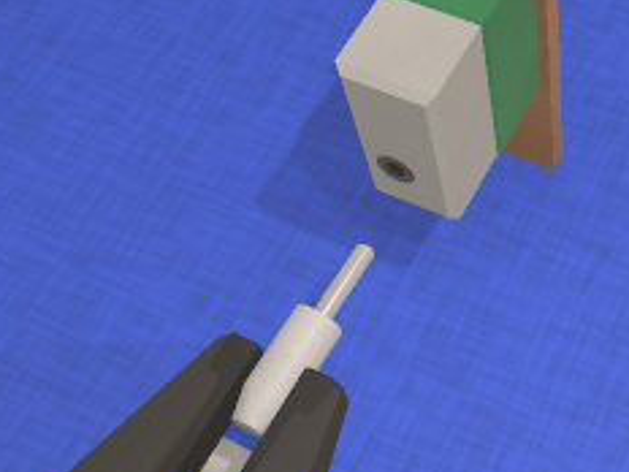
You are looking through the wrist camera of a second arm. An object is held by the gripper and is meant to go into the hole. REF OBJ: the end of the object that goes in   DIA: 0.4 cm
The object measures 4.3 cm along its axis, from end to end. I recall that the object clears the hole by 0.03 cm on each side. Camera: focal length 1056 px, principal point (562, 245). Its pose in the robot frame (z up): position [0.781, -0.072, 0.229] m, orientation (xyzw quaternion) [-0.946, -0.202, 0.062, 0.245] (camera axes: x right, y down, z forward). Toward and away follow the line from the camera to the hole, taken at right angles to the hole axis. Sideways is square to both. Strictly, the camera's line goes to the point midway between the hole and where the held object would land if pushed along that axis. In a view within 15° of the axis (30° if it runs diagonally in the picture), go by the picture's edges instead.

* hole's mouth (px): (395, 169)
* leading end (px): (367, 247)
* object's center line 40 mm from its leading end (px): (255, 415)
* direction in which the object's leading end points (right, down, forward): [0.44, -0.79, 0.43]
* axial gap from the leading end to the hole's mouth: 14.9 mm
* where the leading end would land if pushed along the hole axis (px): (402, 190)
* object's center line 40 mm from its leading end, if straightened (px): (261, 418)
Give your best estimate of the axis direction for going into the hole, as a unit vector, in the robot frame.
[0.00, 1.00, 0.00]
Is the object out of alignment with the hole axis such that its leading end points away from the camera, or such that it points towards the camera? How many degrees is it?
towards, 1°
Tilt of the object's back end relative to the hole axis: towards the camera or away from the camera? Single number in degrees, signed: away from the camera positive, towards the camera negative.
1
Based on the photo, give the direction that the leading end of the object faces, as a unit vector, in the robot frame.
[0.03, 1.00, 0.00]
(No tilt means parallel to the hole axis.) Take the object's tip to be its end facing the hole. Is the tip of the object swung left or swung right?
It's swung right.
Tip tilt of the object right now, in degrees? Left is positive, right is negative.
-2°
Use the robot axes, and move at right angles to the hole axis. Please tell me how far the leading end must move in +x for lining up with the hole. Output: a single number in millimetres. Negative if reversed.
-0.3
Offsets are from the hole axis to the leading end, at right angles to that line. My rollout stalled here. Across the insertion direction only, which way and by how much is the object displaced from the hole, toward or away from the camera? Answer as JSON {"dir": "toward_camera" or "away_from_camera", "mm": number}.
{"dir": "away_from_camera", "mm": 7.1}
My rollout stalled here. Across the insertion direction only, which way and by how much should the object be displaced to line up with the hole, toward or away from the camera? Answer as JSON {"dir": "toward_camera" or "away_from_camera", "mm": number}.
{"dir": "toward_camera", "mm": 7.1}
